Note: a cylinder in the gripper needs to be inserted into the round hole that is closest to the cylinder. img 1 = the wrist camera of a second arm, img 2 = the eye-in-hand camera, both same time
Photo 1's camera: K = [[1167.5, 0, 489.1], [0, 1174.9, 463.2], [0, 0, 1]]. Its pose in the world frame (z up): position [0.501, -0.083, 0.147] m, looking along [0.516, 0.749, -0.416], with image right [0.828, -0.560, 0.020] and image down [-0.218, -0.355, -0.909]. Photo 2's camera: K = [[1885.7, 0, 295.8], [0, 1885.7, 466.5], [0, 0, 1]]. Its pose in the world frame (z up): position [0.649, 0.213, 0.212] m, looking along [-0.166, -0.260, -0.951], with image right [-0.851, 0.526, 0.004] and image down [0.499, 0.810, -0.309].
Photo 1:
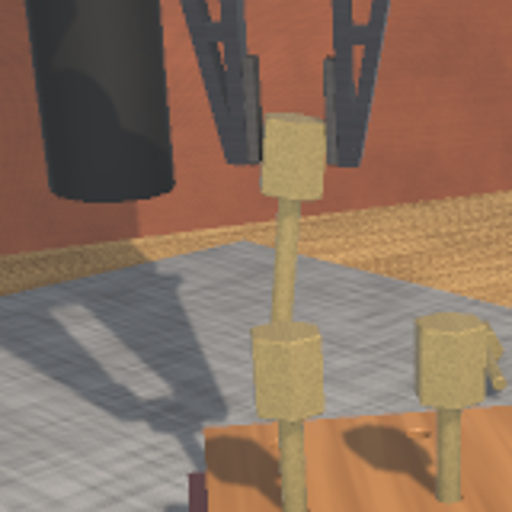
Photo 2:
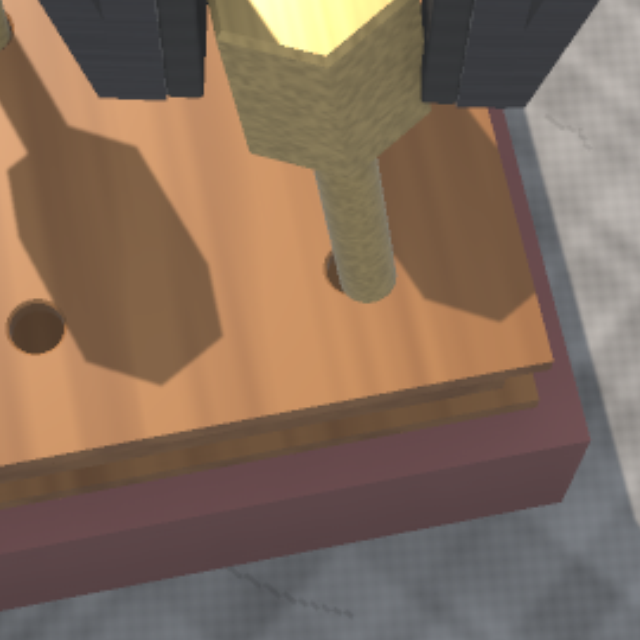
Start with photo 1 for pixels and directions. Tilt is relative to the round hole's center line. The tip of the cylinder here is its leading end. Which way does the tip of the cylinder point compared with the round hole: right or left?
Left

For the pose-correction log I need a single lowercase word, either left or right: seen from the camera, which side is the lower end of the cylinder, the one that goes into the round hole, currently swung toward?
left

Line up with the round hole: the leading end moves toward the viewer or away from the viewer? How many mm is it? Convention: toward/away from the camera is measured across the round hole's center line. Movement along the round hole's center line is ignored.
10.9 mm toward

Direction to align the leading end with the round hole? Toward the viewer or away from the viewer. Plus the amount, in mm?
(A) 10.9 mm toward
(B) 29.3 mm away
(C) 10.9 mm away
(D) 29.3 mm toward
A
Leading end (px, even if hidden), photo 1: x=280, y=337
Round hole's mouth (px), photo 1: x=281, y=444
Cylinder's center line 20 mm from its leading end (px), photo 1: x=286, y=254
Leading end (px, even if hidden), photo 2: x=368, y=278
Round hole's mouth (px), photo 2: x=353, y=268
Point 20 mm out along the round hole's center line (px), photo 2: x=361, y=179
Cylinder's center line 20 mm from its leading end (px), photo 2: x=347, y=176
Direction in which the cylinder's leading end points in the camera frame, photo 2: [0.12, 0.31, 0.94]
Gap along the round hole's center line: 22.4 mm
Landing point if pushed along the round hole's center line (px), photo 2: x=359, y=369
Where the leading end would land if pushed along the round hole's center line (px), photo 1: x=285, y=426
